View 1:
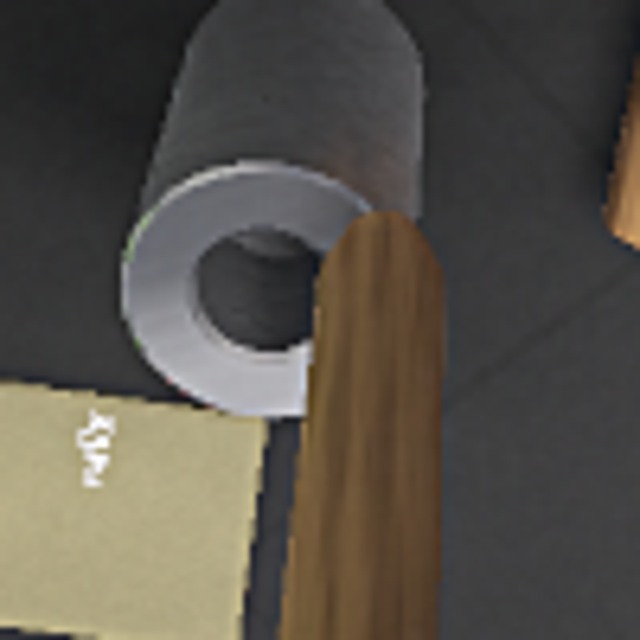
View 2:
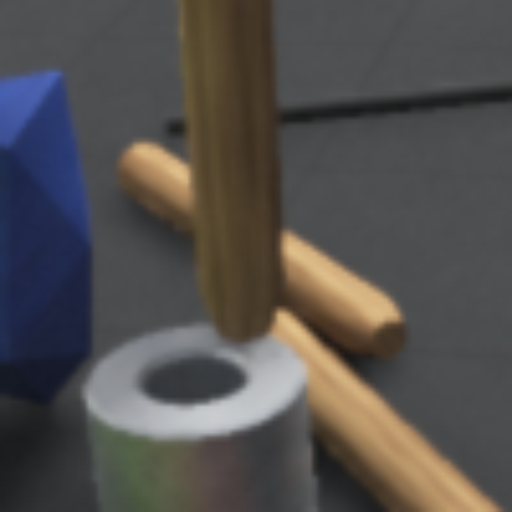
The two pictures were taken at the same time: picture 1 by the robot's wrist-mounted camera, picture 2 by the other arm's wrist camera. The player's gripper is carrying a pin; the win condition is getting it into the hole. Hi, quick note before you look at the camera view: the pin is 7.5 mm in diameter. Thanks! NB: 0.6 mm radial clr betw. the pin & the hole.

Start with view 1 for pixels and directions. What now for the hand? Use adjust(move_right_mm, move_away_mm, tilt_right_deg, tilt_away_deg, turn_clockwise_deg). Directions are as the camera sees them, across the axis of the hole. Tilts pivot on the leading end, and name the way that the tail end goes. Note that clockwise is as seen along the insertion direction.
adjust(-6.8, 4.9, -1, -3, 0)
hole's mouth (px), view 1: (266, 297)
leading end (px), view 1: (383, 245)
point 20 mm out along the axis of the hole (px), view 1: (234, 479)
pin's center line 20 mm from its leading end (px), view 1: (371, 436)
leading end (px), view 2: (244, 327)
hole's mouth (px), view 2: (194, 375)
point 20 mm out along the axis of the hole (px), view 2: (171, 153)
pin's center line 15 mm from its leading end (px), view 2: (235, 170)
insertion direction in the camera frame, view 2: [0.06, 0.91, 0.42]
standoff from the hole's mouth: 0 mm
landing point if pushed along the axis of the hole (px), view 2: (244, 330)
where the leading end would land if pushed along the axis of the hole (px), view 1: (384, 243)

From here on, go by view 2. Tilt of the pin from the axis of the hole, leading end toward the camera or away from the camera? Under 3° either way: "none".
none

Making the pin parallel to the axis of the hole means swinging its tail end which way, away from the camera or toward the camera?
away

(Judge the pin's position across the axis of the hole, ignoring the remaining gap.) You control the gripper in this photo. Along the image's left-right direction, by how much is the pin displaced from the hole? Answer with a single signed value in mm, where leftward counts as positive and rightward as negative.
-5 mm

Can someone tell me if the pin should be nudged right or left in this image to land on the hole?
It should be nudged left.
